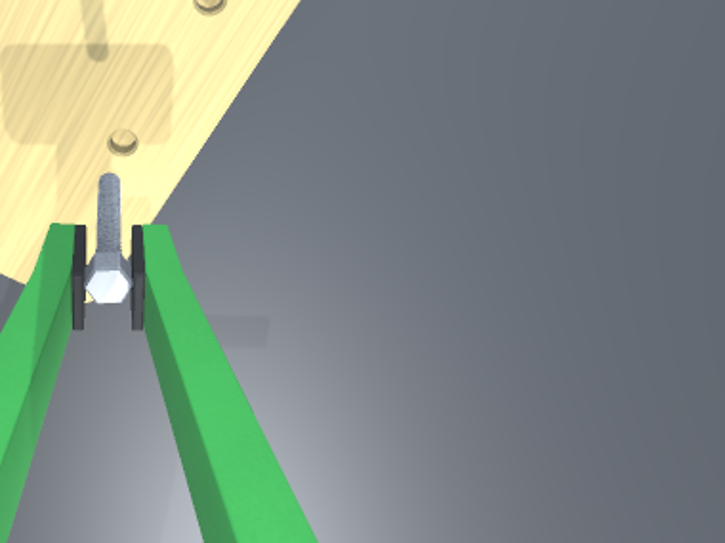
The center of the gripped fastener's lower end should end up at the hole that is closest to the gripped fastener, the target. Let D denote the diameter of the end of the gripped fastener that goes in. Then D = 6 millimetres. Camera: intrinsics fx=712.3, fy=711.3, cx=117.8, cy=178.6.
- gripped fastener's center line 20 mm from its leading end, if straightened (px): [104, 221]
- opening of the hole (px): [122, 143]
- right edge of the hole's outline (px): [135, 144]
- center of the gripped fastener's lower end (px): [109, 181]

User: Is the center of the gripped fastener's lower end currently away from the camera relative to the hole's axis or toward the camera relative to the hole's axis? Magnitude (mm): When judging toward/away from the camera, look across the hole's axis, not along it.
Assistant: 3.5 mm away

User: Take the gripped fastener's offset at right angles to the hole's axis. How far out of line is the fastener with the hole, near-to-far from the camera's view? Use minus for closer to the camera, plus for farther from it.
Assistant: +3.5 mm
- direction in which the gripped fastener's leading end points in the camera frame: [-0.01, -0.48, 0.88]
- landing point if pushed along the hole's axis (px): [113, 152]

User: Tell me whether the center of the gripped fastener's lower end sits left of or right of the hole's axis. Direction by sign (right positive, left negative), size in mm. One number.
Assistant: -2.2

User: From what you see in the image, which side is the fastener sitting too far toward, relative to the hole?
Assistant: The left
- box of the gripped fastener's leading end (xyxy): [98, 172, 120, 191]

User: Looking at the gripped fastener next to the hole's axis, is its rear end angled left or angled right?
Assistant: right
